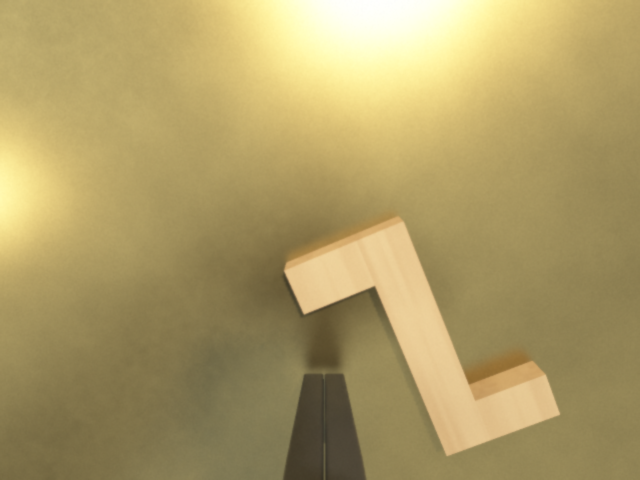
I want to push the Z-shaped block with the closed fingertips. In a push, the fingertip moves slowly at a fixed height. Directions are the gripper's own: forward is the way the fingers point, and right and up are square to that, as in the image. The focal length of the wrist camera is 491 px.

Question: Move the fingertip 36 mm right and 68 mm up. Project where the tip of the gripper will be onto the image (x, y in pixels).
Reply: (437, 182)

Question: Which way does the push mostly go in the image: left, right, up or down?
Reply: up

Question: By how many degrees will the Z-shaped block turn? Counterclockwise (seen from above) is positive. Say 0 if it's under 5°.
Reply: -37
